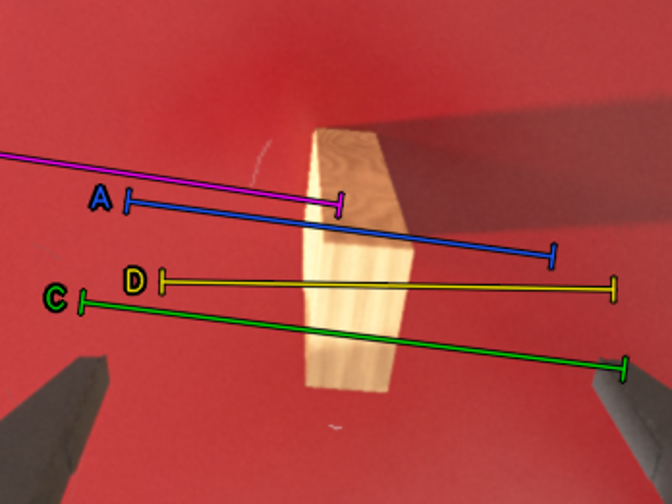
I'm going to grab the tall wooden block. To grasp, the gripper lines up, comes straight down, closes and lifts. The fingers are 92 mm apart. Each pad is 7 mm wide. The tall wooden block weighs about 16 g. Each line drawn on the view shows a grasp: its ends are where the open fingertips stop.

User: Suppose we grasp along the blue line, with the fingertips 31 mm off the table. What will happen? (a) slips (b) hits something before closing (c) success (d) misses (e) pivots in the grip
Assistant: c
